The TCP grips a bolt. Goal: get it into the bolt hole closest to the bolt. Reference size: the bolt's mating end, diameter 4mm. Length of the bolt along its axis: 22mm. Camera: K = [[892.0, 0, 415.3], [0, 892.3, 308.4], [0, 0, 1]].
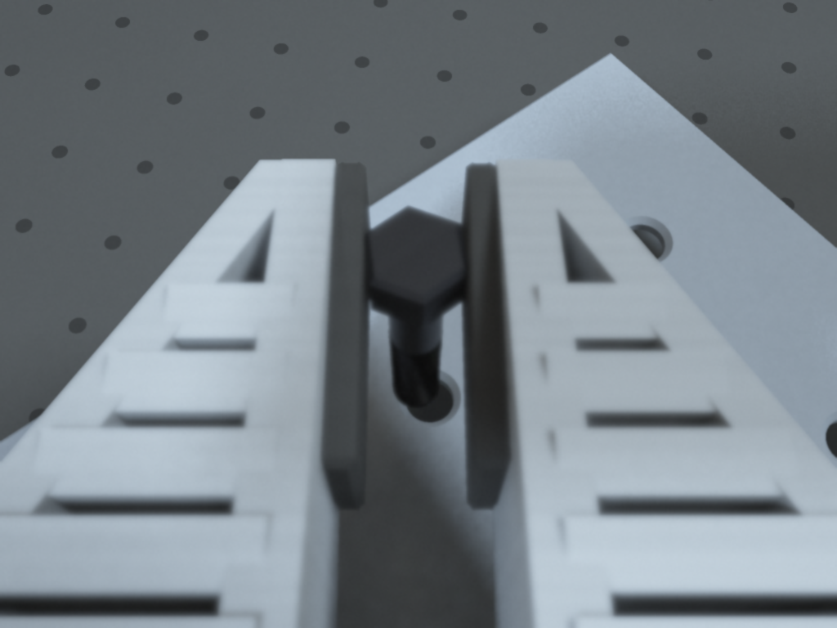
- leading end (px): (415, 387)
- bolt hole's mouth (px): (429, 397)
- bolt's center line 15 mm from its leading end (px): (415, 303)
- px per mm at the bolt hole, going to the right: 10.9
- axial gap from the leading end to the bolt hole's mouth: 0.0073 m
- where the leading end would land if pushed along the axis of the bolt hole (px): (414, 417)
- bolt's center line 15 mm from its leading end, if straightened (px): (418, 303)
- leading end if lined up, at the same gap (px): (431, 364)
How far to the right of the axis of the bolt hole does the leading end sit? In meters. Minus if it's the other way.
-0.0013
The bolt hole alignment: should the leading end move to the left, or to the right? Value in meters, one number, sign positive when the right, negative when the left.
0.0013
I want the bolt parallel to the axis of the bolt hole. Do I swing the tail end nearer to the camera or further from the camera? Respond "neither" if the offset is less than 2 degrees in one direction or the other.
neither
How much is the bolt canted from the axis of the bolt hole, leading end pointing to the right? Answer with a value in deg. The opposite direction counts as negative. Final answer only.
1
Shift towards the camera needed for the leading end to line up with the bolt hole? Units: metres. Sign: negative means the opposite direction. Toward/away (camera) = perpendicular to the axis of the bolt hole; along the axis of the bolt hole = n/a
-0.0021
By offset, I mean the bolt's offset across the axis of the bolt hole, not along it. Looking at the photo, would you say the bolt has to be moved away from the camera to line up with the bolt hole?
Yes
